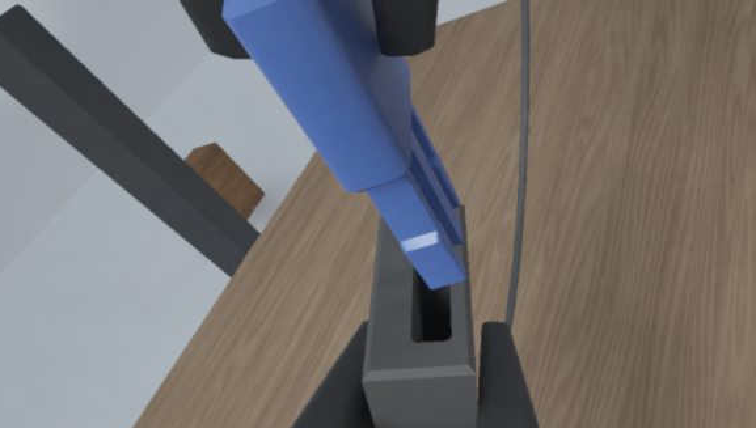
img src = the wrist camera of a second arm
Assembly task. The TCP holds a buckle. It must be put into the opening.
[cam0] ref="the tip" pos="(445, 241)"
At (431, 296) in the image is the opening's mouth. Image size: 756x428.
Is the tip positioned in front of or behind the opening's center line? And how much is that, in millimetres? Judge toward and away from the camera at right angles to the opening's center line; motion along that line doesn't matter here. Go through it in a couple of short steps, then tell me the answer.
Tip at (445, 241), opening at (431, 296)
Gap along the axis ≈ 12.9 mm
Pushed straight in, it lands at (450, 297)
Its miss has a component of 2.3 px toward the viewer
Scale that way ≈ 3.88 px/mm
Offset = 2.3 / 3.88 = 0.6 mm
Final answer: 0.6 mm in front

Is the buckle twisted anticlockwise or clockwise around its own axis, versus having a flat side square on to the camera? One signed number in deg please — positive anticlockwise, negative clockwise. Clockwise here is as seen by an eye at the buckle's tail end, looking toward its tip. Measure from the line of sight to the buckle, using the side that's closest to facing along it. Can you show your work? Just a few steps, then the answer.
Across its tip, its midline runs from (428, 246) to (462, 236)
Square to the camera, that would run from (429, 250) to (461, 233)
So it's rolled about 18° clockwise
Final answer: -18

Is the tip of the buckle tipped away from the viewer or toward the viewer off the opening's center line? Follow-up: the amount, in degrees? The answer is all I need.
5 degrees away

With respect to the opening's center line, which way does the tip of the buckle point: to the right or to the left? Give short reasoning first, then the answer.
Tip at (445, 241)
30 mm back along its center line: (353, 77)
If it were straight, that would be at (431, 50)
The difference has a component of 80.1 px to the left
At about 8.33 px/mm, that's 80.1 / 8.33 = 9.6 mm
Its tail end leans asin(9.6 / 30) = 19° that way, so its tip points to the right
Final answer: right

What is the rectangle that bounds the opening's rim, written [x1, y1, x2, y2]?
[410, 256, 452, 343]

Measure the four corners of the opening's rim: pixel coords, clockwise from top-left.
(413, 258), (449, 256), (452, 340), (410, 343)

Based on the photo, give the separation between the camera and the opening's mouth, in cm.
10.0 cm
